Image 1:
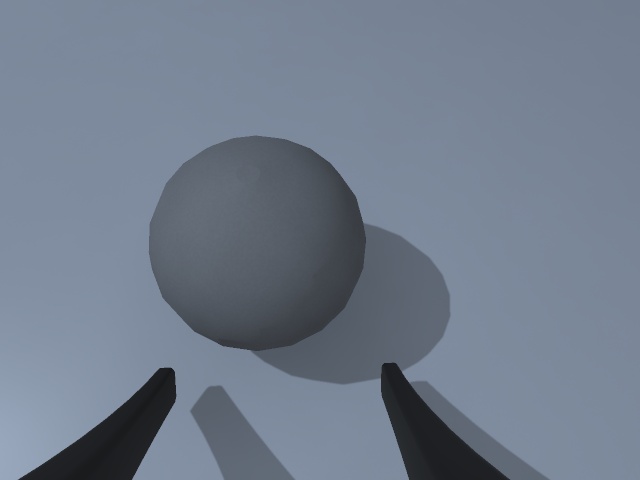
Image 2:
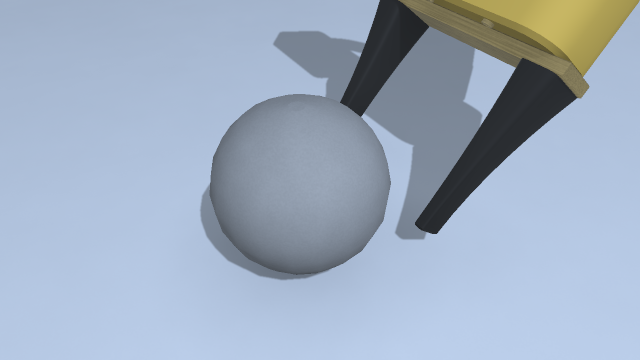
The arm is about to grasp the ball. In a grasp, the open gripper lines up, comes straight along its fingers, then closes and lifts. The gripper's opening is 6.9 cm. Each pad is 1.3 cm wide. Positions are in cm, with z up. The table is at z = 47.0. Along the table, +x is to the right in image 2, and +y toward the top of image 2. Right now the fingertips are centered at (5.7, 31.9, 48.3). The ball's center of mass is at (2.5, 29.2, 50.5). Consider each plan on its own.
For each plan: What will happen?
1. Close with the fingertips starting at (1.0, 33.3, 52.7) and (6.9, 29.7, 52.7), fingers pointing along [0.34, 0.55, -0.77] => It slips out of the fingers as they lift.
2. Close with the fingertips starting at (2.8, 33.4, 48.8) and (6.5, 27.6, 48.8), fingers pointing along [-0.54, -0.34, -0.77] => A finger catches its edge, and pushes it aside.
